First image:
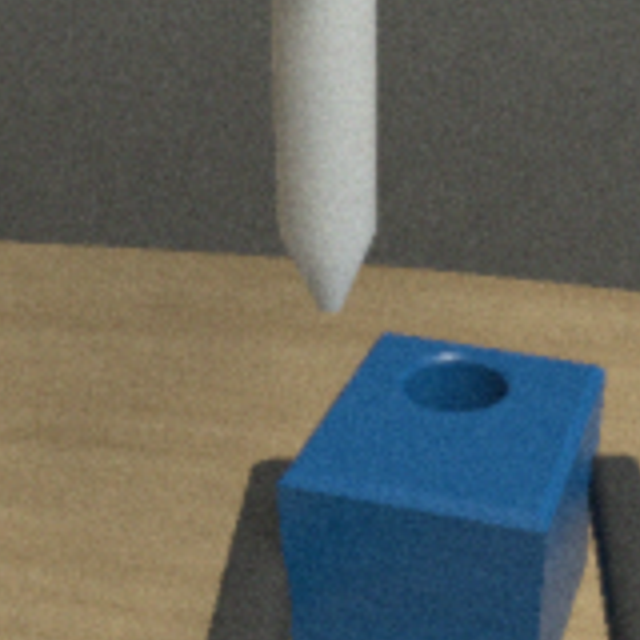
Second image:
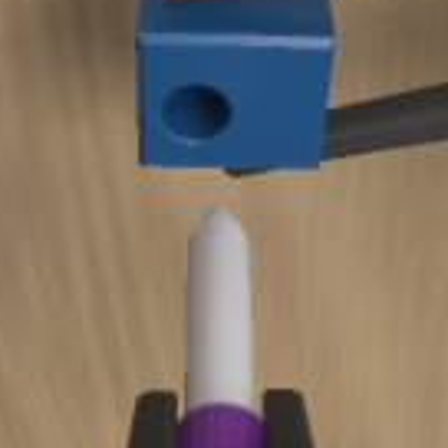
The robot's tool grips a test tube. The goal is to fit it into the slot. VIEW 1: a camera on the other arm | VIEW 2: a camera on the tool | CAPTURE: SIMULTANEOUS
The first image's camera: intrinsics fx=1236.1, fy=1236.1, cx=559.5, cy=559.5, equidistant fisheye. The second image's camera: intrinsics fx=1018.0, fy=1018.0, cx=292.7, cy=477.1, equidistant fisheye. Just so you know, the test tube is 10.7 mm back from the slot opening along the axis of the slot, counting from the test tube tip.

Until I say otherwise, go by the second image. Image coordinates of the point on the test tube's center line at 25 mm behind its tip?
(218, 300)
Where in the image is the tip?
(217, 209)
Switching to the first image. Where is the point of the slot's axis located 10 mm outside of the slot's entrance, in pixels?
(457, 311)
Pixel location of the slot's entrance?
(455, 381)
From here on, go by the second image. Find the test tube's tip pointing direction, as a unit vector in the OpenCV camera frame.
[-0.05, -0.82, 0.57]
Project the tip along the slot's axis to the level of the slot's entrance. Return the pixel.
(217, 175)
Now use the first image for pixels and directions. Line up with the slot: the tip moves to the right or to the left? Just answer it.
right
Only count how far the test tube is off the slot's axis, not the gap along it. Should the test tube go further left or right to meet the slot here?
right
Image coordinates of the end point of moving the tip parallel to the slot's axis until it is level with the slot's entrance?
(332, 382)
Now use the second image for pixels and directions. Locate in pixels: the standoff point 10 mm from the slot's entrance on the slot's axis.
(194, 145)
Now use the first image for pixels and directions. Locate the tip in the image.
(329, 307)
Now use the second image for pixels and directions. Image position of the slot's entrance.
(195, 115)
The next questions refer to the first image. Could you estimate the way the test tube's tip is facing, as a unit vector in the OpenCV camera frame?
[-0.06, 0.78, 0.63]
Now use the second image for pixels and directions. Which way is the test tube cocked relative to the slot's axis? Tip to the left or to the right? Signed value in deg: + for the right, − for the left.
0
